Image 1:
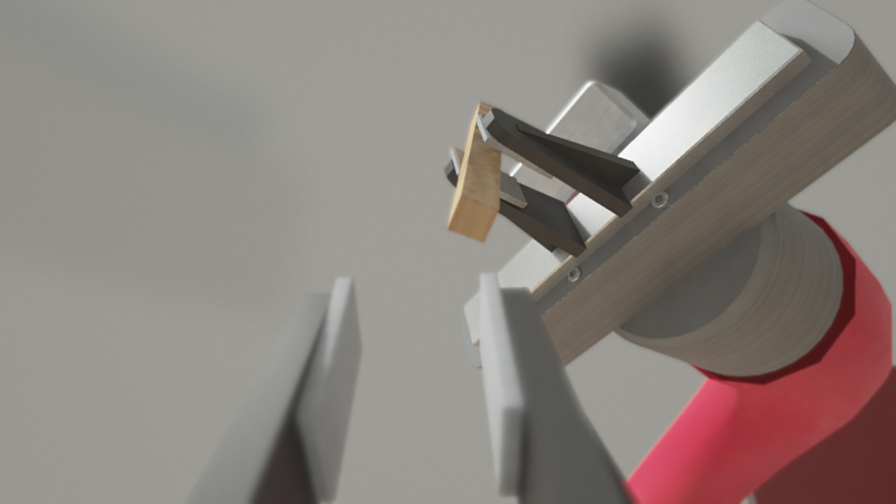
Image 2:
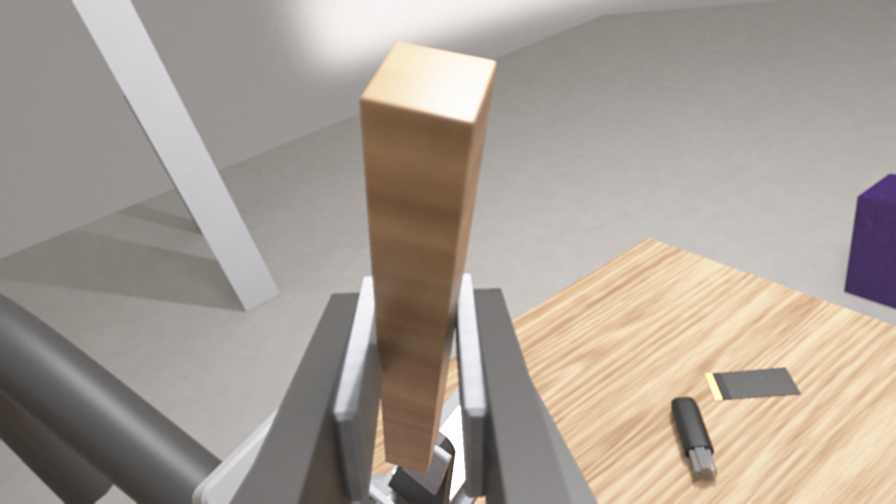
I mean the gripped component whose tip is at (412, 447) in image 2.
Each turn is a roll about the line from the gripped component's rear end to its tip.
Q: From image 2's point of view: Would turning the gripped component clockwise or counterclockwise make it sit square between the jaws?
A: counterclockwise
